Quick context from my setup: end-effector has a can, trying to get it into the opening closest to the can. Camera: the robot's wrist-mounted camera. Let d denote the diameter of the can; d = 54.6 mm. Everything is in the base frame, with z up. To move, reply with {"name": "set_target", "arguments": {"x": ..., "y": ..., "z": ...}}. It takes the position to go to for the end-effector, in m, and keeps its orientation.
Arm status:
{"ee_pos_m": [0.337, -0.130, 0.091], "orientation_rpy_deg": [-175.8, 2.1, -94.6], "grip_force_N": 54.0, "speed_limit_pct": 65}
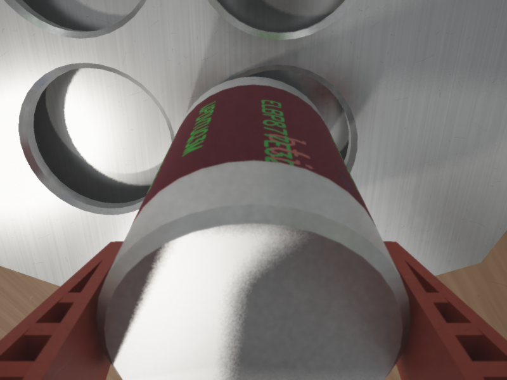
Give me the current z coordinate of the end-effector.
0.091 m
